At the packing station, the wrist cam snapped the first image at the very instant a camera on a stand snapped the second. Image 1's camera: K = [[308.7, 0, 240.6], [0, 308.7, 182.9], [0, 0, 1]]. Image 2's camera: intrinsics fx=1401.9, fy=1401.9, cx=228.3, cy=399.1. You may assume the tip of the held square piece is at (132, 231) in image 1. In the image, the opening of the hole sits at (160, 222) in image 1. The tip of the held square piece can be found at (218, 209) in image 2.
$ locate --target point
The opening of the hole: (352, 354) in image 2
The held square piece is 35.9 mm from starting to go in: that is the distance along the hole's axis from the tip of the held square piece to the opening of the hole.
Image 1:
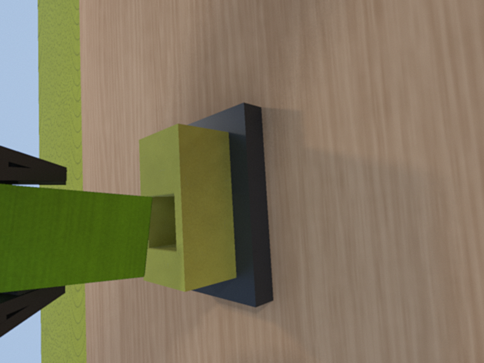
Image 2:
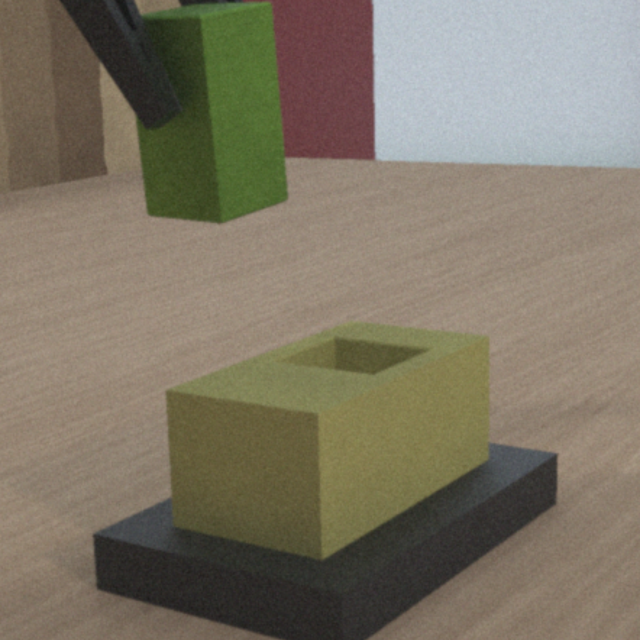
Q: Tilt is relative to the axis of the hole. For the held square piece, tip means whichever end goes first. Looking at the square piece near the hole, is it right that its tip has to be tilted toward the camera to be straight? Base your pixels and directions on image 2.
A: Yes
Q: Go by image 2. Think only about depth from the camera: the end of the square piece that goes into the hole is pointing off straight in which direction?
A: Away from the camera
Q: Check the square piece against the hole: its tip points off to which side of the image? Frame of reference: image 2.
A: Right
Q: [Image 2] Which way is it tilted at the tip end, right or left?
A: right
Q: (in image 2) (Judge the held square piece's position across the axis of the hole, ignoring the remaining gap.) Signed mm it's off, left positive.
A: 35 mm
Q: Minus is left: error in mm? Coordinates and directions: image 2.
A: -35 mm
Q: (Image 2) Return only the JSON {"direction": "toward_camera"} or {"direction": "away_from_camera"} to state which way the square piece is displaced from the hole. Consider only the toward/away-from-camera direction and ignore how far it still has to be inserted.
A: {"direction": "away_from_camera"}
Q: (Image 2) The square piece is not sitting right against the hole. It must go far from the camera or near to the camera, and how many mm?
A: Near to the camera, by 25 mm.
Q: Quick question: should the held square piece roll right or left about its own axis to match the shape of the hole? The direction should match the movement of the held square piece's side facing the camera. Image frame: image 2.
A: Right
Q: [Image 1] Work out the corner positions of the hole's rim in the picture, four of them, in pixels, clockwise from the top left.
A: (146, 196), (173, 193), (176, 251), (148, 248)
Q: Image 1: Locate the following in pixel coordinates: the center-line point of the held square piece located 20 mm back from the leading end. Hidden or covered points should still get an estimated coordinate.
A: (74, 231)
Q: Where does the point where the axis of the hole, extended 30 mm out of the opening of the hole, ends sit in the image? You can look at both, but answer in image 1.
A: (104, 227)
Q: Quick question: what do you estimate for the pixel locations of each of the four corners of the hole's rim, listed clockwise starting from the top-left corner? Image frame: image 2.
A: (272, 360), (334, 337), (431, 348), (372, 374)
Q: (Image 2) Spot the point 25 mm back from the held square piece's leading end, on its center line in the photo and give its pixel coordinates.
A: (208, 116)
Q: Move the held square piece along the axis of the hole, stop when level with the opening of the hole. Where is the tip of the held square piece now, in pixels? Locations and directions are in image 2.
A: (223, 337)
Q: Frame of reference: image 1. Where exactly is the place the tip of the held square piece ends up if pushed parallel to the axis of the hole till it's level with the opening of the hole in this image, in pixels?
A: (207, 224)
